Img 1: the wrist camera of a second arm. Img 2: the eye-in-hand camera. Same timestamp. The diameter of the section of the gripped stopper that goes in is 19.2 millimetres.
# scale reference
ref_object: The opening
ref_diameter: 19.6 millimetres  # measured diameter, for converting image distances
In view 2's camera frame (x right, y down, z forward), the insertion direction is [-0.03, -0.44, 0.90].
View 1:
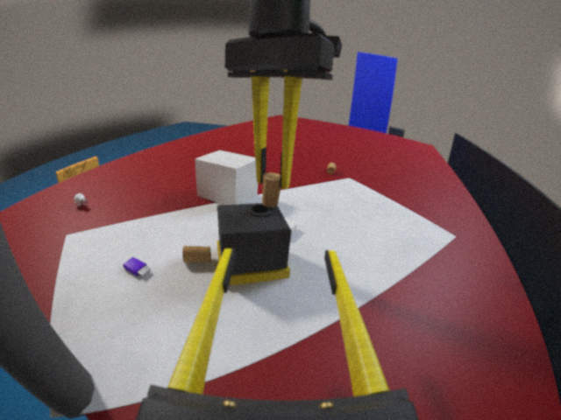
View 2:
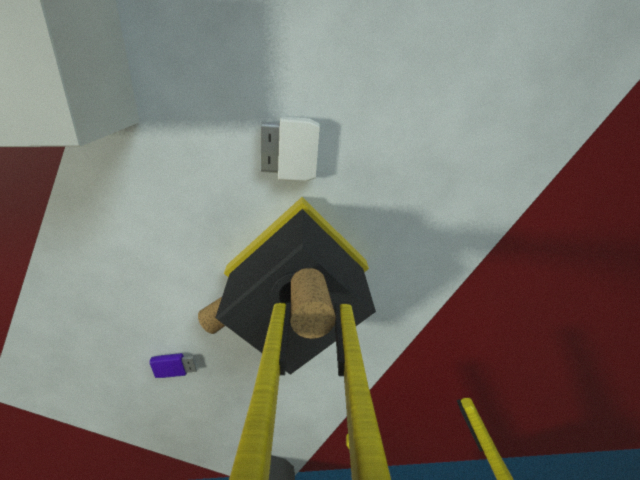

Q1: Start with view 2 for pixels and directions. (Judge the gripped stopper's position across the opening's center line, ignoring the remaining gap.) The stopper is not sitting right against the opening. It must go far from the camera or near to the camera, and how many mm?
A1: Far from the camera, by 10.9 mm.
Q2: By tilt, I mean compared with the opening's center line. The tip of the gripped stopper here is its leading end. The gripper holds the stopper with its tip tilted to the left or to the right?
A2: The tip is tilted to the left.
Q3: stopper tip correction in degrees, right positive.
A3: 3
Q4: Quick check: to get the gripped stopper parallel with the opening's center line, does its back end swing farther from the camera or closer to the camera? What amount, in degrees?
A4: 0°
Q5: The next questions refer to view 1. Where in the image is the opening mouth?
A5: [260, 208]
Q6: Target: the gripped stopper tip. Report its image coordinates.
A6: [270, 203]
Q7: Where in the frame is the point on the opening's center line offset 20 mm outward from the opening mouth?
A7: [260, 192]
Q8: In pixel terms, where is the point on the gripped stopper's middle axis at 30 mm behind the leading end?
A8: [273, 177]
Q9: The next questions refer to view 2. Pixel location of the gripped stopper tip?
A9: [308, 283]
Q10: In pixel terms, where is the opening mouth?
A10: [296, 296]
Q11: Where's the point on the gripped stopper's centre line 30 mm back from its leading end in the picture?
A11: [312, 318]
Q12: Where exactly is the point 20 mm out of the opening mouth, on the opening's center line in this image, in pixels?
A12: [296, 318]
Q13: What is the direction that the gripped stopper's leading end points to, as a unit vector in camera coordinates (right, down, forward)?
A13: [-0.09, -0.44, 0.89]
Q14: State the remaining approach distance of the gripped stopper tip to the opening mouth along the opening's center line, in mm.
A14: 4.4 mm
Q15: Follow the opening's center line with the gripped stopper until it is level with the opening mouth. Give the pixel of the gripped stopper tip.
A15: [307, 278]
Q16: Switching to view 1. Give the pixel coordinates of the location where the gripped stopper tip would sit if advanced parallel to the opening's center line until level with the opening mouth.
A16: [269, 206]
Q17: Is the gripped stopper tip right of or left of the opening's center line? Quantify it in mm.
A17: Right, 10.7 mm
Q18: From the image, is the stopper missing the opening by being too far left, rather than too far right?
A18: No
